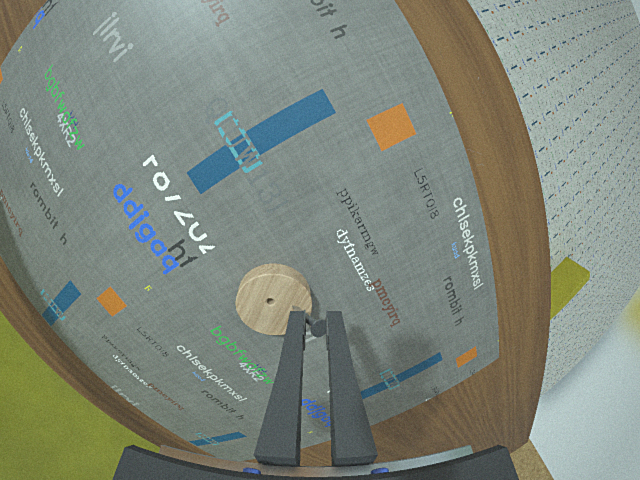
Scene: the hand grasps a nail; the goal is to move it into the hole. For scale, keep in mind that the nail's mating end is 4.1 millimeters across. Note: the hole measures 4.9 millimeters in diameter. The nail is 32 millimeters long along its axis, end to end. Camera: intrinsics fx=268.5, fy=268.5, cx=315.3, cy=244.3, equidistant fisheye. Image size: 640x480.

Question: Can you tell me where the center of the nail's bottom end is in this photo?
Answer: x=292, y=305
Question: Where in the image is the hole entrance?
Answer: x=270, y=302
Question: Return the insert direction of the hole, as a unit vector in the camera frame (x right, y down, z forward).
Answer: [-0.10, -0.40, 0.91]
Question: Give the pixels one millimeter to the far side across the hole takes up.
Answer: 1.3
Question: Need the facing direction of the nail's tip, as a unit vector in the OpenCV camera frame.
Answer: [-0.47, -0.15, 0.87]
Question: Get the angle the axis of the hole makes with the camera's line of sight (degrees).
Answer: 36°
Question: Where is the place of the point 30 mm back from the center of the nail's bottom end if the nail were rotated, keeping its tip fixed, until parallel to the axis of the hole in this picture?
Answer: x=294, y=343
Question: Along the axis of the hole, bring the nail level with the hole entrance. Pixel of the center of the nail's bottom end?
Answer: x=291, y=293
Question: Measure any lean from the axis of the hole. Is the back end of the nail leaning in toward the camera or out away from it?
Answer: toward
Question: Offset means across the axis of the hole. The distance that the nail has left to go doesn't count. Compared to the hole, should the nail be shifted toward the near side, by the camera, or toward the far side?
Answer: Toward the far side, 7 mm.
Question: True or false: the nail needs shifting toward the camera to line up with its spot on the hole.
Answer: False
